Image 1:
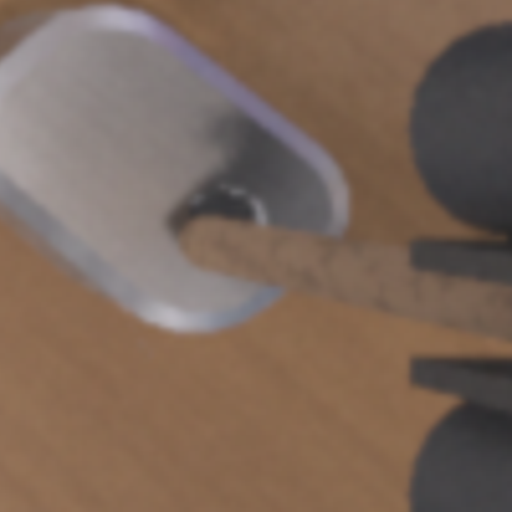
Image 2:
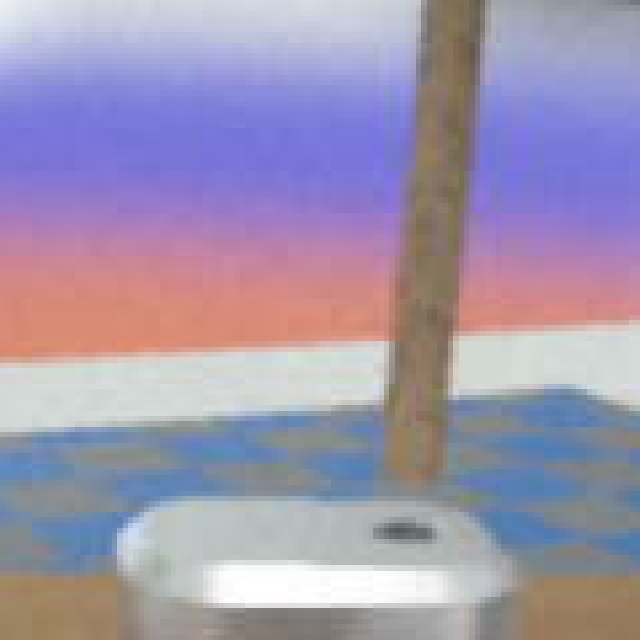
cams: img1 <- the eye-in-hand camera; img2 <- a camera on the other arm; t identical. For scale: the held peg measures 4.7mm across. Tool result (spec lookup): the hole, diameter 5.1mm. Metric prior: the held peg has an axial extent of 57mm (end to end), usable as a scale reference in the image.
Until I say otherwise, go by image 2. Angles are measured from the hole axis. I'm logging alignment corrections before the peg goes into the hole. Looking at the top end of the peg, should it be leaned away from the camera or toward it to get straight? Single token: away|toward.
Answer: toward
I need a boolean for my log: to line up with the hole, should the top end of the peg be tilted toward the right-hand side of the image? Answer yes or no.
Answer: no
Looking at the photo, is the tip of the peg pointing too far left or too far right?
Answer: It's pointing too far left.
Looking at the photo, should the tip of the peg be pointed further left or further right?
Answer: It should be pointed further right.
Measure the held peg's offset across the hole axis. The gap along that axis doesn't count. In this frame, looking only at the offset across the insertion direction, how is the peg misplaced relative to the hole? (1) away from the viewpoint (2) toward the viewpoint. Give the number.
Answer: 2
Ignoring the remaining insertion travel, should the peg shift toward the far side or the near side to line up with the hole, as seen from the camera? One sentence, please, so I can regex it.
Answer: It should shift toward the far side.
